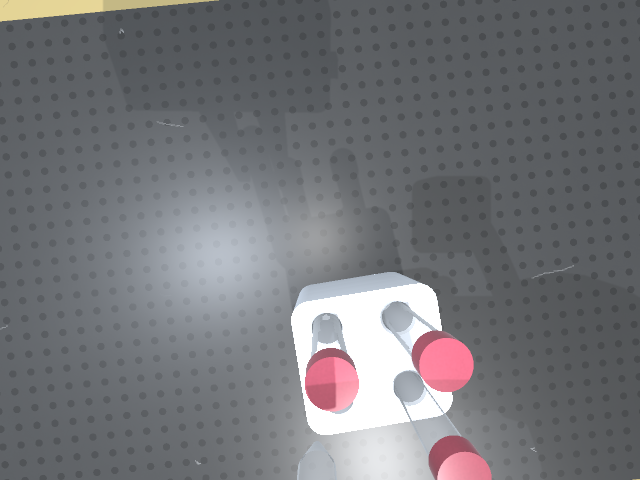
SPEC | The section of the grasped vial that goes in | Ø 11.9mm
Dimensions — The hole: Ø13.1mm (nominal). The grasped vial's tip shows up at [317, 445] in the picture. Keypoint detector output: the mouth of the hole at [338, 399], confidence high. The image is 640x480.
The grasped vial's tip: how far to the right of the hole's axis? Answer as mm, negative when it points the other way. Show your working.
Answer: Tip at [317, 445], hole at [338, 399]
Gap along the axis ≈ 21.7 mm
Pushed straight in, it lands at [317, 409]
Its miss has a component of 21.5 px to the left
Scale that way ≈ 2.38 px/mm
Offset = 21.5 / 2.38 = 9.0 mm
Answer: -9.0

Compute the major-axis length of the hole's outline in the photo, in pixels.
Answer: 31

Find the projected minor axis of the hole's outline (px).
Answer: 31

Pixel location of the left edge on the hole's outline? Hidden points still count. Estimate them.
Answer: [322, 400]

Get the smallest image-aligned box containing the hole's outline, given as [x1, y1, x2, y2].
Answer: [322, 384, 354, 415]

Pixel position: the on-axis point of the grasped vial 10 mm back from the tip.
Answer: [316, 467]

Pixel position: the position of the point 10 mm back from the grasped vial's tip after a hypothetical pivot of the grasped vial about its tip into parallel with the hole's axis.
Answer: [316, 467]

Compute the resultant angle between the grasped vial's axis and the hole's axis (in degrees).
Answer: 0
